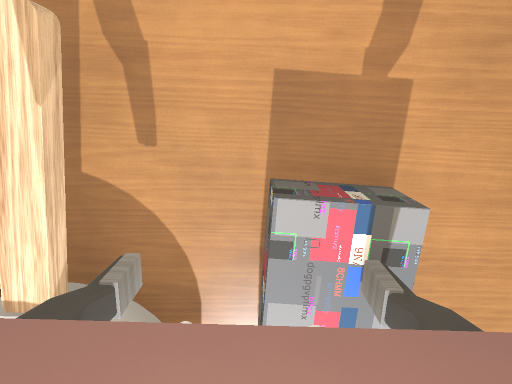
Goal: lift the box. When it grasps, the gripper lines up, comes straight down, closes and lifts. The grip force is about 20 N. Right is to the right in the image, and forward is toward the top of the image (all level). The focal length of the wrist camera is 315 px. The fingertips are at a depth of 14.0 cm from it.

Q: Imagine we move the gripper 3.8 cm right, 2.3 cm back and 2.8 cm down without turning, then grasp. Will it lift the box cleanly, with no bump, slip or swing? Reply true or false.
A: true

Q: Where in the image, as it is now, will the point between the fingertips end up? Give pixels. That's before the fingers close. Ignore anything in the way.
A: [322, 285]

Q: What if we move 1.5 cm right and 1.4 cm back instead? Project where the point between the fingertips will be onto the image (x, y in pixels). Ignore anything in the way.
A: [286, 301]

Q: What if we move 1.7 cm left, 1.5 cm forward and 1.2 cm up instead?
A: [209, 253]

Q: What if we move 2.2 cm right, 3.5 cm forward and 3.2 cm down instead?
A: [295, 181]

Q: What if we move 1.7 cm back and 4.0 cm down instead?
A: [253, 265]

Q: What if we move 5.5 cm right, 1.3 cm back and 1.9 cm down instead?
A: [359, 278]

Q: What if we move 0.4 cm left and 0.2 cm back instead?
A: [242, 276]

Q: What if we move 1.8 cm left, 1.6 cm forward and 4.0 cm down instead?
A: [221, 211]
